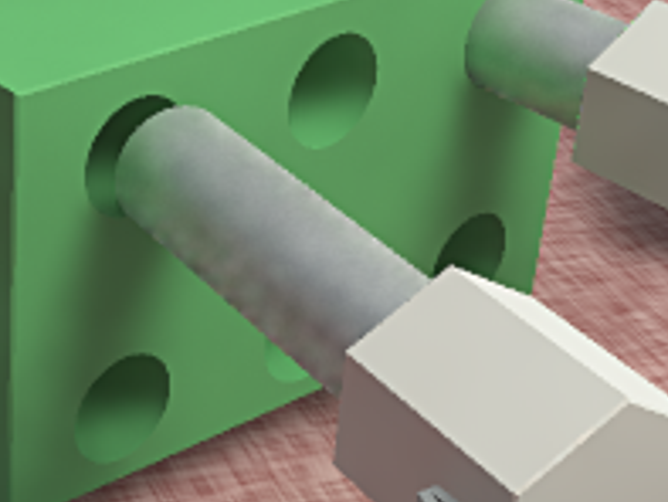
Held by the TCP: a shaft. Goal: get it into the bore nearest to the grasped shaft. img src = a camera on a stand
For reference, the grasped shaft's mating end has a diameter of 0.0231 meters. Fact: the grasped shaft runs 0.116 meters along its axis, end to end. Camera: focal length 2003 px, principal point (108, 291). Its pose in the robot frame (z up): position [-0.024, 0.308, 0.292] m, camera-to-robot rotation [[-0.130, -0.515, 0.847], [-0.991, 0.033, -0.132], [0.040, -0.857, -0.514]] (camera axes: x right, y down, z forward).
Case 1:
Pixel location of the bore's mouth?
(136, 157)
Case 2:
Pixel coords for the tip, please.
(165, 161)
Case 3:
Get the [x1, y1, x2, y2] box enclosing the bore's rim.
[84, 95, 186, 218]
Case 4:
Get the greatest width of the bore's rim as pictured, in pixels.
133 px
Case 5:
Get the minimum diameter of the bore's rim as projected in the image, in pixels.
89 px
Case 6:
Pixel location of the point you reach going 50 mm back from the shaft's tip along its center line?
(325, 292)
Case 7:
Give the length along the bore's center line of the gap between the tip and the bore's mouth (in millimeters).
4 mm
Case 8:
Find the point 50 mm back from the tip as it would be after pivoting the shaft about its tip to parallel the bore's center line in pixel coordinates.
(366, 279)
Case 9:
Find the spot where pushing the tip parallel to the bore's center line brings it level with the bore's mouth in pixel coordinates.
(150, 152)
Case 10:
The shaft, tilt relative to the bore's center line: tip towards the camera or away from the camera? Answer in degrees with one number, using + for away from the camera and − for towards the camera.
8
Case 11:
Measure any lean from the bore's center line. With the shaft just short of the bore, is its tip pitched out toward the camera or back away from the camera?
Back away from the camera
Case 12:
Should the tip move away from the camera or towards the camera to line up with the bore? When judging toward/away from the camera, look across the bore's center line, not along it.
towards
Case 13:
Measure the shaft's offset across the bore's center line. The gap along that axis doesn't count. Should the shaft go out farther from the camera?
No
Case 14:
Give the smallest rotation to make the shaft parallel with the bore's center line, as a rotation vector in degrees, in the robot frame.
[0, 0, 10]
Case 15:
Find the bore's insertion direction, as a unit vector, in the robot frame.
[0.85, 0.52, 0.00]
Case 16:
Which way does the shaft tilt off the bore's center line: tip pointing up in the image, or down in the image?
up
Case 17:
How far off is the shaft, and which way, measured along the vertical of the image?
2 mm toward the top
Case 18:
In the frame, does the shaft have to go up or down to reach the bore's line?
It has to go down in the frame.
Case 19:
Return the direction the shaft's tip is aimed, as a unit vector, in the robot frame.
[0.93, 0.37, 0.00]
